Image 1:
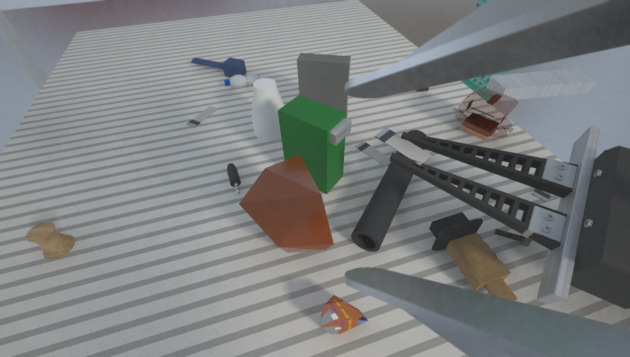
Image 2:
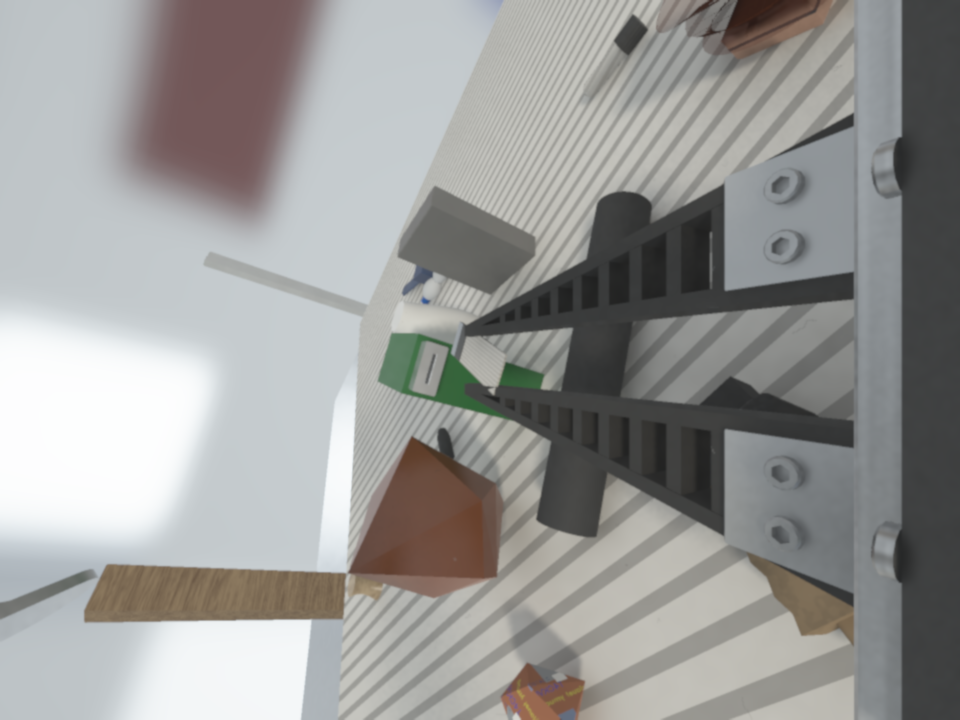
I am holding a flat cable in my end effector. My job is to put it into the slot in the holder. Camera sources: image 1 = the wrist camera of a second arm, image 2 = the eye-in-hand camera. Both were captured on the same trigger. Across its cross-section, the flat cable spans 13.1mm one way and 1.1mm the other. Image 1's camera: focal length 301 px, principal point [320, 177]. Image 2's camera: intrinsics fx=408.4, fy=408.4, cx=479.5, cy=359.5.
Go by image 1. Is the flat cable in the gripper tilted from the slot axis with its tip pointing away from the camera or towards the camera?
Away
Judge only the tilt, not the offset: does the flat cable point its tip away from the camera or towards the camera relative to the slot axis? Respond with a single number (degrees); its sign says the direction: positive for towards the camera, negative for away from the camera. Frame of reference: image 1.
-12
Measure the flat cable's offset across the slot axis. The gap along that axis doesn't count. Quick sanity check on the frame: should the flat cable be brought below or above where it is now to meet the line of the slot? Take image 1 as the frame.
Below
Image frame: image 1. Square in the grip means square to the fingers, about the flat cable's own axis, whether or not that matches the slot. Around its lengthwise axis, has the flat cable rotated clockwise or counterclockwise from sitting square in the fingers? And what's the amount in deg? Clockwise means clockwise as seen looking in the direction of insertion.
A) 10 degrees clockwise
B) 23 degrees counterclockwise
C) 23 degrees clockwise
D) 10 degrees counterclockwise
A
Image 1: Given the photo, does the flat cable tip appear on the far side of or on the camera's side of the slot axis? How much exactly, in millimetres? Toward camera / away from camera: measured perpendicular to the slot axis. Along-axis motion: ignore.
Far side, 9 mm
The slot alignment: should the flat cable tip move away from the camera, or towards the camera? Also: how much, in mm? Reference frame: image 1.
Towards, 9 mm
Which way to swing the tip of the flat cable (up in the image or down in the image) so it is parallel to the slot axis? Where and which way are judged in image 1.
Down
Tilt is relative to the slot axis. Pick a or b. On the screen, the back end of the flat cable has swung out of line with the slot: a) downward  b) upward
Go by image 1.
a
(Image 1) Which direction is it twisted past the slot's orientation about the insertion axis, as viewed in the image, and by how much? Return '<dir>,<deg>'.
counterclockwise,7
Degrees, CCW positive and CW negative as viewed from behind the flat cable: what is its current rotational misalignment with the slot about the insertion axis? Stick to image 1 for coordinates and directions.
7°
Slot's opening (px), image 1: [343, 132]
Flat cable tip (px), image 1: [380, 131]
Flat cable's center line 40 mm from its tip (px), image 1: [423, 158]
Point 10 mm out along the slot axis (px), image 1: [355, 137]
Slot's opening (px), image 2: [430, 369]
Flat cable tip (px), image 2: [456, 337]
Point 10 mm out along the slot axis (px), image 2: [438, 371]
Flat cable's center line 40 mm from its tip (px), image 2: [497, 372]
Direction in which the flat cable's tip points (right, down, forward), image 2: [-0.36, -0.32, 0.88]
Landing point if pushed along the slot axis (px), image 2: [435, 336]
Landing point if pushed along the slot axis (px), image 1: [353, 121]
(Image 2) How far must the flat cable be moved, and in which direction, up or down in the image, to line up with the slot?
14 mm down
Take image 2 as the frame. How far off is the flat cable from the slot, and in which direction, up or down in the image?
14 mm up
